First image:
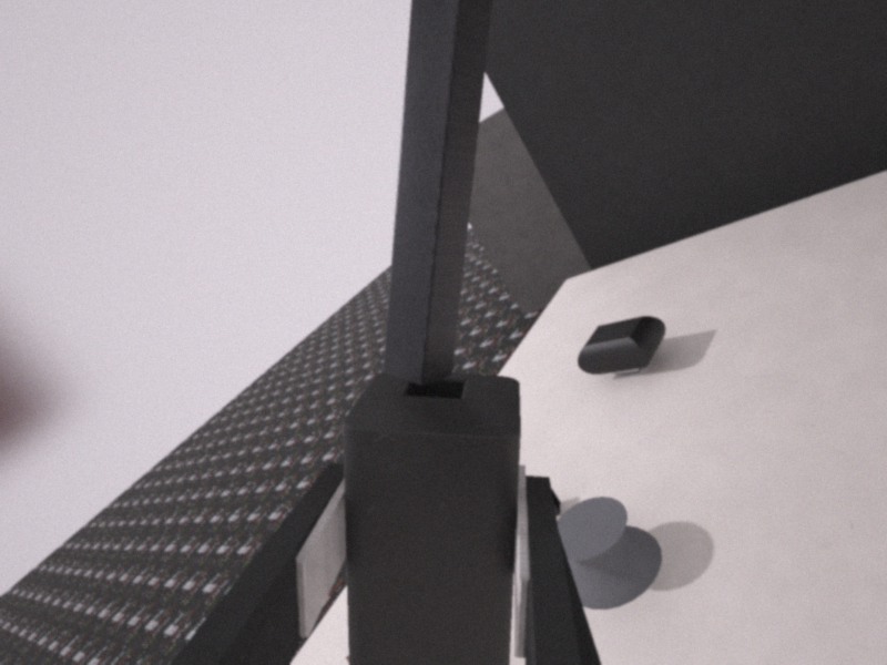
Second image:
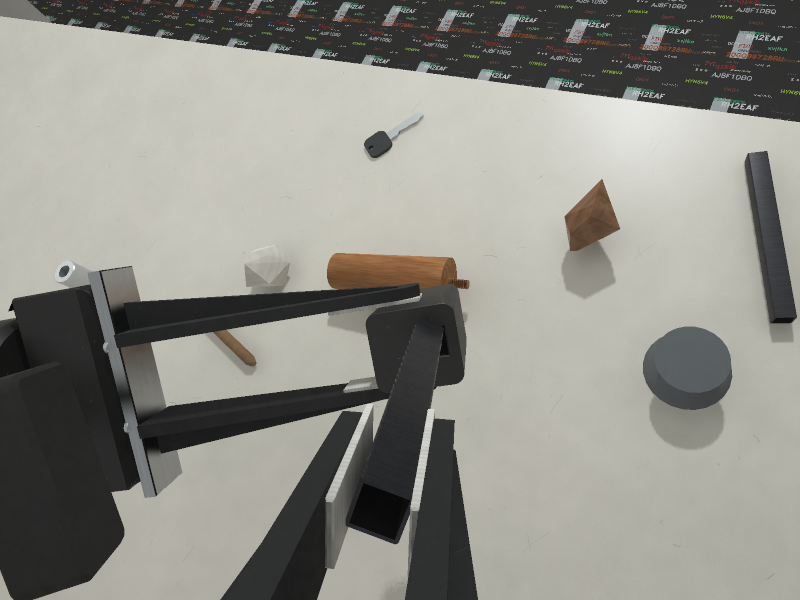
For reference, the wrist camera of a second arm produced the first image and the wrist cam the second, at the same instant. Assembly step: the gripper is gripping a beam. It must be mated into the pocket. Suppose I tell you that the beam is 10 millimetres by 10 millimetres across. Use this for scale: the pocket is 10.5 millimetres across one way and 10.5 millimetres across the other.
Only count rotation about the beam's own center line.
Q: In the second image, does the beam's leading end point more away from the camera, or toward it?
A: away
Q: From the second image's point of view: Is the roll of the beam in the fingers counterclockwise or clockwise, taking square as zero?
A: clockwise
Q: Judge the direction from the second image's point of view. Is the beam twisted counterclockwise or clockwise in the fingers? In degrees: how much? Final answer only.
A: 17° clockwise
